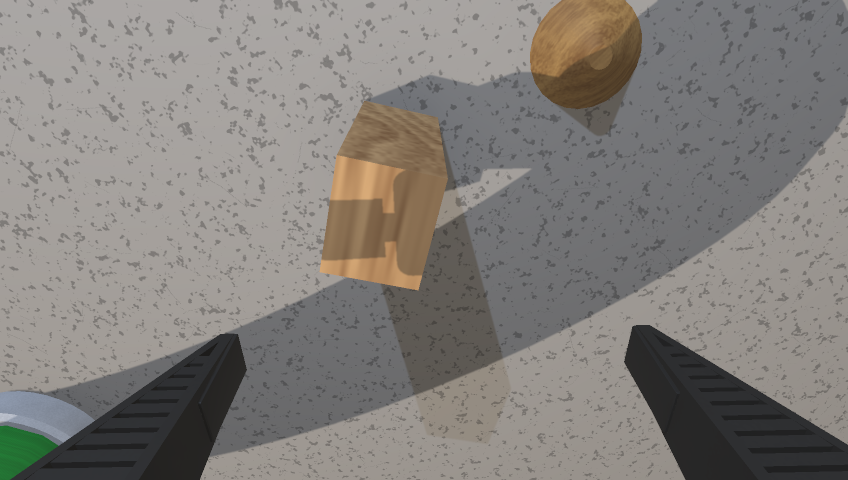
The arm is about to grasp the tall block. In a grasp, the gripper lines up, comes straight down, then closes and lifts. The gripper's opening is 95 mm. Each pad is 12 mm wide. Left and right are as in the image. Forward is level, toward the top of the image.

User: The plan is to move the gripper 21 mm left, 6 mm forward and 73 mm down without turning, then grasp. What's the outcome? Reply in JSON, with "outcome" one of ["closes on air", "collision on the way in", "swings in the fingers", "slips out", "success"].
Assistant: {"outcome": "success"}

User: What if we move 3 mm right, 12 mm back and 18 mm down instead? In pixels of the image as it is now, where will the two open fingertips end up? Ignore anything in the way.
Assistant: [280, 340] and [603, 334]

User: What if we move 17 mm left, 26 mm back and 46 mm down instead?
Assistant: [251, 322] and [516, 316]

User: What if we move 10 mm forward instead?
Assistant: [235, 320] and [635, 312]

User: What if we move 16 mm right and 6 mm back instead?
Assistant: [309, 370] and [684, 362]

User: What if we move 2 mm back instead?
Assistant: [244, 357] and [626, 349]

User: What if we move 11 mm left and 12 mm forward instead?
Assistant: [187, 312] and [592, 303]

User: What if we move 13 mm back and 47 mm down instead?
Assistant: [293, 290] and [566, 284]
